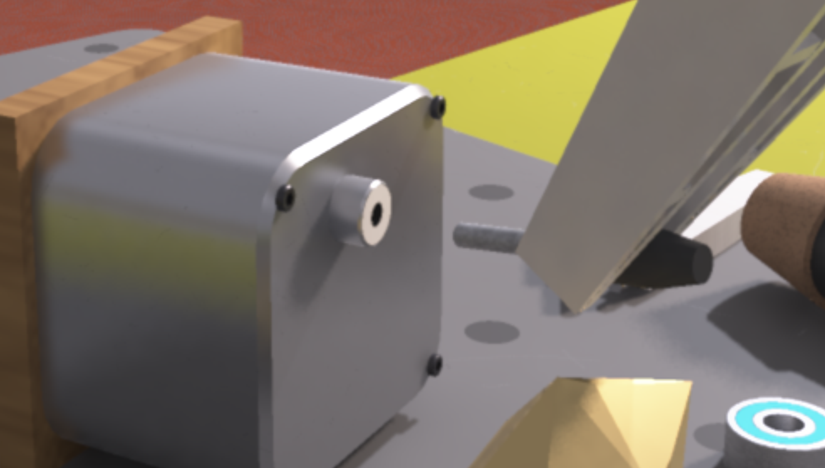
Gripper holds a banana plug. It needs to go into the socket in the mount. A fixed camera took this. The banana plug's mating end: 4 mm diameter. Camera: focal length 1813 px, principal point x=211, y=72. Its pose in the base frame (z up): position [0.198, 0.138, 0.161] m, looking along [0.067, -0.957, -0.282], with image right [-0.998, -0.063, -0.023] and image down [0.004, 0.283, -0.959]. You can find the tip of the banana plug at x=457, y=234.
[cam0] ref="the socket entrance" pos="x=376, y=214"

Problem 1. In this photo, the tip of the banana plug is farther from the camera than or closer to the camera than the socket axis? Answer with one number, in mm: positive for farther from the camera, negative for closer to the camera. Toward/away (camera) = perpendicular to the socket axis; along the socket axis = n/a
-3.7

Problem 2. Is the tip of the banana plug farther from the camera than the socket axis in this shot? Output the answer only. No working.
No

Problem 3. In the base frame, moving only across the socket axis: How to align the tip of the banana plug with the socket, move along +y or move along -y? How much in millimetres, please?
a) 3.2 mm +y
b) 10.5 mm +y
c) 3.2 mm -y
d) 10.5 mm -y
c

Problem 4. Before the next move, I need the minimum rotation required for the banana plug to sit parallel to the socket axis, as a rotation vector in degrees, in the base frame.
[-4, -8, 11]

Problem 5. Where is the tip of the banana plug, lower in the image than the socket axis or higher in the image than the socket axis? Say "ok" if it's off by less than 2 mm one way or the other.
ok

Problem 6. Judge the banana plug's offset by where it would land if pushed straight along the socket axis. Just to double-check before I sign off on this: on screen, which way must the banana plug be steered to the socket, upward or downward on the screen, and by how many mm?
Upward, 0.6 mm

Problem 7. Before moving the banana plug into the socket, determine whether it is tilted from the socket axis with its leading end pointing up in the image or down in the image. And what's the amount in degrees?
4° down

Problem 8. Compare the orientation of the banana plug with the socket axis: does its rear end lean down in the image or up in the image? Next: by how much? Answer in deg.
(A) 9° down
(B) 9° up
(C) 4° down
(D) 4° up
D

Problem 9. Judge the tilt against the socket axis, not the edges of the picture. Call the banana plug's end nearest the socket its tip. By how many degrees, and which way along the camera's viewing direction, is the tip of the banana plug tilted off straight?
14° away from the camera

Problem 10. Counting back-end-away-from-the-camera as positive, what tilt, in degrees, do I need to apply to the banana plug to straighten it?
14 degrees

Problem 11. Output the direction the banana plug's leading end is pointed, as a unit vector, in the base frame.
[0.75, -0.64, -0.15]
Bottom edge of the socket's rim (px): x=374, y=227
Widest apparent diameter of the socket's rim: 26 px
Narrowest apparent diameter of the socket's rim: 11 px
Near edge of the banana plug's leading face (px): x=452, y=233
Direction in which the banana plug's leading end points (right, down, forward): [-0.70, -0.03, 0.71]
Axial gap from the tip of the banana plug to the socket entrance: 16.7 mm
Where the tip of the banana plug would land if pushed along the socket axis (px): x=366, y=216
